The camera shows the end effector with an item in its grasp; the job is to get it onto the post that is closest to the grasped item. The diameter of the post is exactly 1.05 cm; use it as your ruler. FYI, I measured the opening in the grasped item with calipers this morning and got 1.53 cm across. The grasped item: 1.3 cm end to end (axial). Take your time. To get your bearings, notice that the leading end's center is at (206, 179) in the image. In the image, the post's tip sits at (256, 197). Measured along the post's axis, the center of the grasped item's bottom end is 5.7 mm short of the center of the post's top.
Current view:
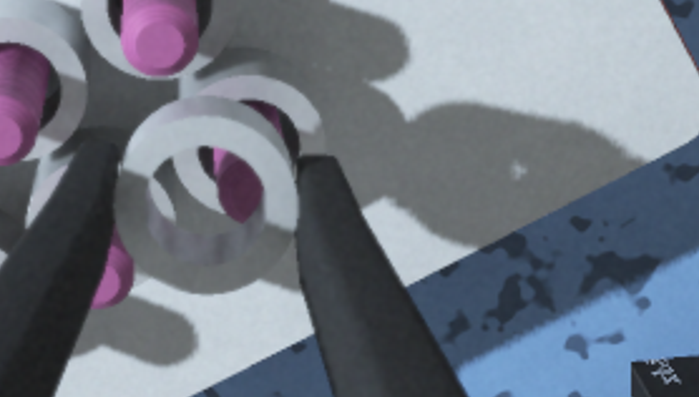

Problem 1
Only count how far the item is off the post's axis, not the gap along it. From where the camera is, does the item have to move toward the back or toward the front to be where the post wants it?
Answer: back

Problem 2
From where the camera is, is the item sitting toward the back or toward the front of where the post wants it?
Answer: front
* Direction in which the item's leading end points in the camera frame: [0.09, -0.13, 0.99]
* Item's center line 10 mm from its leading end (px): (205, 200)

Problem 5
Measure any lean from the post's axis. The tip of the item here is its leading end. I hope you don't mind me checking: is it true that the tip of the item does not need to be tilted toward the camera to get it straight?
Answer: No

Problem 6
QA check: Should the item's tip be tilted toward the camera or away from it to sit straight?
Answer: The tip should be tilted 10° toward the camera.

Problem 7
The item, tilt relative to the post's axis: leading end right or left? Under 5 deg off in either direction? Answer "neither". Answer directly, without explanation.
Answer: neither
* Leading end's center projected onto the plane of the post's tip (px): (205, 161)
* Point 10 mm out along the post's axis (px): (261, 230)
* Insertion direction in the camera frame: [0.04, -0.29, 0.96]
